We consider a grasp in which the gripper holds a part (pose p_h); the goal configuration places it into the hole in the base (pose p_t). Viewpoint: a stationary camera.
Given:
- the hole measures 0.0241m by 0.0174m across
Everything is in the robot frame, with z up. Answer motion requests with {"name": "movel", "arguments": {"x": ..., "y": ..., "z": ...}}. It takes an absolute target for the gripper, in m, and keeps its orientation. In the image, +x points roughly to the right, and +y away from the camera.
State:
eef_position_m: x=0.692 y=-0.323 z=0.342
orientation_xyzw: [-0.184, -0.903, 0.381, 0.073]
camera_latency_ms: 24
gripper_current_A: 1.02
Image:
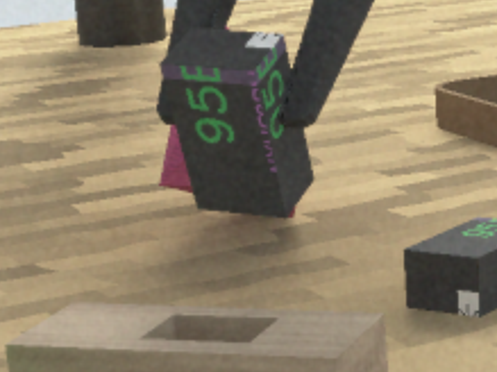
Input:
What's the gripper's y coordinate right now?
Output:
-0.323

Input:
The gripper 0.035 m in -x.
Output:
{"name": "movel", "arguments": {"x": 0.657, "y": -0.323, "z": 0.342}}
